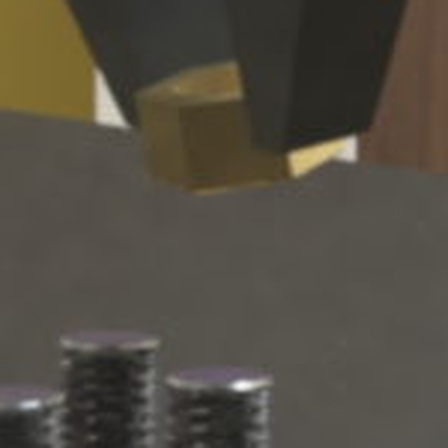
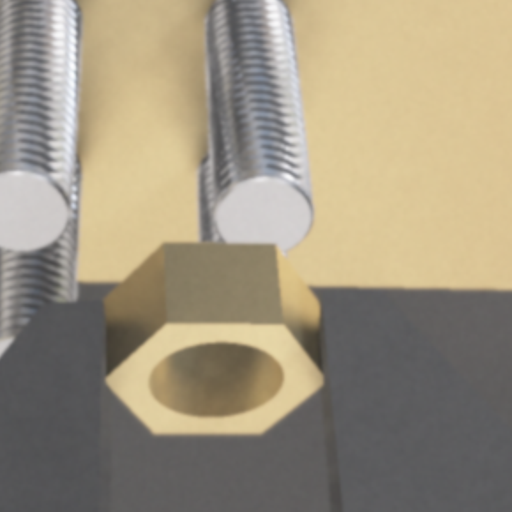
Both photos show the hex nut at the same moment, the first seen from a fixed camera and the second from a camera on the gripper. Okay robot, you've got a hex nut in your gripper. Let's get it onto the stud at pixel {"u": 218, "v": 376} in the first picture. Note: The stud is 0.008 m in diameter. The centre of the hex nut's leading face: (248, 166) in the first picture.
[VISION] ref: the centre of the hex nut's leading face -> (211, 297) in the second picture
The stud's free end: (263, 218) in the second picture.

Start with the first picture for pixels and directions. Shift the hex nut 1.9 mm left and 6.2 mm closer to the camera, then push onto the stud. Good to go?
Not yet. Tilt the hex nut's back end 11° right and 8° farther from the camera, pivoting on its leading end. Then make that move, and guide it straight on.
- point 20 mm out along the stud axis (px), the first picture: (224, 104)
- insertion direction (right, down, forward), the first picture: [-0.03, 1.00, 0.07]
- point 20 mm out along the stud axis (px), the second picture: (278, 400)
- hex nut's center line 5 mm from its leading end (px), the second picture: (215, 358)
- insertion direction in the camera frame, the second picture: [-0.05, -0.62, 0.78]
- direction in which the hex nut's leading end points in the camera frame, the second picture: [-0.07, -0.78, 0.62]
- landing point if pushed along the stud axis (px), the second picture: (206, 169)
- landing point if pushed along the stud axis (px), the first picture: (244, 361)

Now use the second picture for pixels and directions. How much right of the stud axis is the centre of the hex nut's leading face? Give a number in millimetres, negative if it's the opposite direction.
-4.1

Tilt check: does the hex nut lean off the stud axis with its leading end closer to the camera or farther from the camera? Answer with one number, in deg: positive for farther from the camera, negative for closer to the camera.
-13

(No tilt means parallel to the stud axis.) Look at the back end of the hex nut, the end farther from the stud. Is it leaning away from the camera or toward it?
Away
